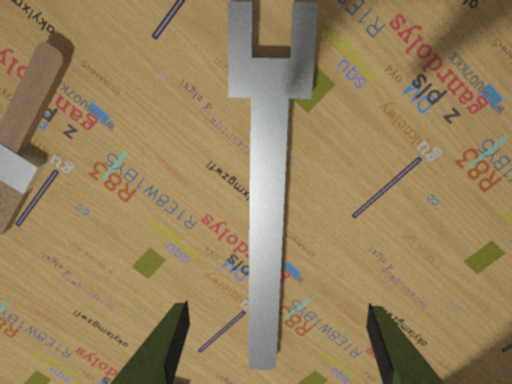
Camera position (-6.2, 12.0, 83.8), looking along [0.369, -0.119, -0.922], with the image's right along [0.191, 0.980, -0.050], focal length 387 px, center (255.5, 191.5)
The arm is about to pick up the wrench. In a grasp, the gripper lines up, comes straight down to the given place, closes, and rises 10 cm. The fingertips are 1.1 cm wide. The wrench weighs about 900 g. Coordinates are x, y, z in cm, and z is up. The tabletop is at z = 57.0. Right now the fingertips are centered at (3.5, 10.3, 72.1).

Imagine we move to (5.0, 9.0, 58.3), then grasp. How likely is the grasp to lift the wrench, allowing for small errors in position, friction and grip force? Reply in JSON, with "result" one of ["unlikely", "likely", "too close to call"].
{"result": "too close to call"}

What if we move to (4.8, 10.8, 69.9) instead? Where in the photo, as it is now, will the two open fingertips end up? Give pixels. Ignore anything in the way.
(218, 301) and (371, 304)

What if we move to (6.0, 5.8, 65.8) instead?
(147, 282) and (264, 284)

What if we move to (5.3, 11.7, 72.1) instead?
(235, 344) and (408, 348)

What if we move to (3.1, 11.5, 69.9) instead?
(225, 268) and (385, 270)

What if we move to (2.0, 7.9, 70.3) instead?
(134, 261) and (295, 262)

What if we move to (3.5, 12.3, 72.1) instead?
(239, 305) and (422, 308)

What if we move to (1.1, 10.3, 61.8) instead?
(215, 167) and (326, 166)
